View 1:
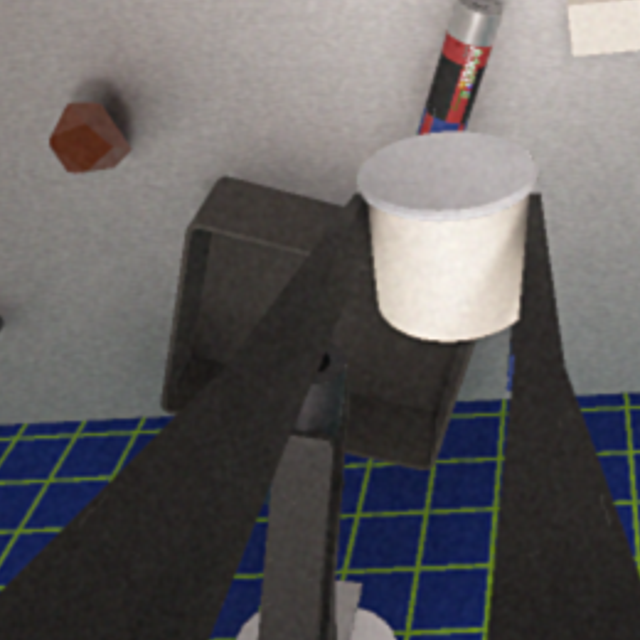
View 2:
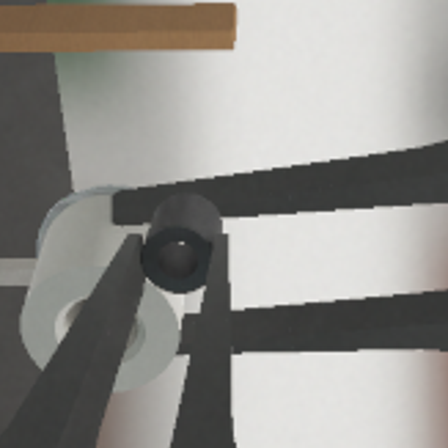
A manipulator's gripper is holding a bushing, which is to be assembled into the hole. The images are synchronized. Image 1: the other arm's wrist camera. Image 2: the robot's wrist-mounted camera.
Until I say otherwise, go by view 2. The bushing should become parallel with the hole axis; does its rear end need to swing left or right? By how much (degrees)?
Right, 4°
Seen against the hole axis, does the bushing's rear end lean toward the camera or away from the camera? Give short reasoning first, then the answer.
If it were straight, the bushing would be seen about 32° from end-on
It's seen about 22° from end-on
Its rear end leans 32 - 22 = 10° toward the camera, so its leading end points away from the camera
Answer: Toward
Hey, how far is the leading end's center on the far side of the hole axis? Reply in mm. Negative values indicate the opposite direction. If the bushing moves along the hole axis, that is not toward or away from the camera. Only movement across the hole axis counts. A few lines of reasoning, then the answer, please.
View 2: leading end at [187, 226], hole at [100, 331]
View 1: leading end at [311, 360], hole at [456, 294]
Let g be the gap along the axis, d the offset away from view 2's camera, and s the offset to the right in view 2
s ≈ 12.5 mm
In view 2 it looks -20.9 mm out along the axis: 0.62 g + 0.78 d - 0.04 s = -20.9
In view 1 it looks 10.1 mm out along the axis: 0.83 g - 0.04 d + 0.56 s = 10.1
Solving: g = 2.4 mm, d = -28.0 mm
Answer: -28.0
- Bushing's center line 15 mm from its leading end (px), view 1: [307, 421]
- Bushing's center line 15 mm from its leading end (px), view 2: [178, 259]
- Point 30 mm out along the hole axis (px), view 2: [77, 441]
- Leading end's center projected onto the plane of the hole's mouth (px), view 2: [188, 219]
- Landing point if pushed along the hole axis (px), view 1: [310, 350]
